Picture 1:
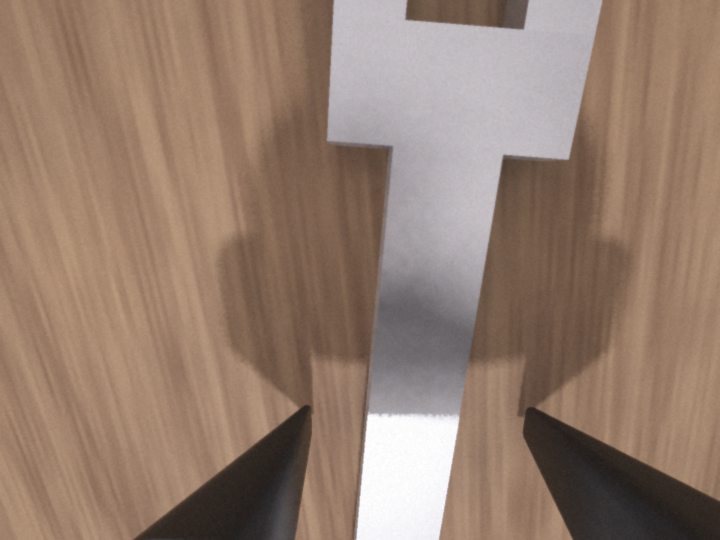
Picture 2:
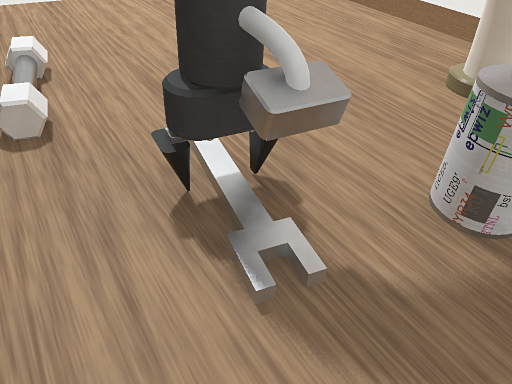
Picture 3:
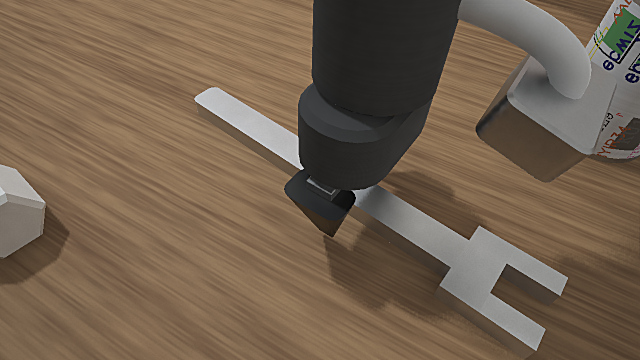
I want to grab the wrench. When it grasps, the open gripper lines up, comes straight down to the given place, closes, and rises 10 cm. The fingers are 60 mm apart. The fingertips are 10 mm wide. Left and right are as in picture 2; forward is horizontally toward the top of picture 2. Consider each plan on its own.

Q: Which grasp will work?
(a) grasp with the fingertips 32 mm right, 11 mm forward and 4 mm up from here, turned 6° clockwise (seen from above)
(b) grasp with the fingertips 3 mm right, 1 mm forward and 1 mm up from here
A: (b)

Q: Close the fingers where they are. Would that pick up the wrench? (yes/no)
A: yes

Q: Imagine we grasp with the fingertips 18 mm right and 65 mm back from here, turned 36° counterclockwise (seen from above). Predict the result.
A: A finger hits the wrench on the way in.

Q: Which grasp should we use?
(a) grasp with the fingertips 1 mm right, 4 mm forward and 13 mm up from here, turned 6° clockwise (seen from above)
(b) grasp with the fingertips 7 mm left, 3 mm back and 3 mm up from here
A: (b)

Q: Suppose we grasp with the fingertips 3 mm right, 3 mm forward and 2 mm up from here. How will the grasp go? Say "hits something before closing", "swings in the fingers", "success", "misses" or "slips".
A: success

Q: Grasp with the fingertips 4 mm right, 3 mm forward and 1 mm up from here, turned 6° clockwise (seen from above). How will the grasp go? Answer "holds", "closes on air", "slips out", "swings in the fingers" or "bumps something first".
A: holds

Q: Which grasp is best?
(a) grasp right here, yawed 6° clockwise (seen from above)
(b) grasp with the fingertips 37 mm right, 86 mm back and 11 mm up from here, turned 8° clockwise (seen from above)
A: (a)
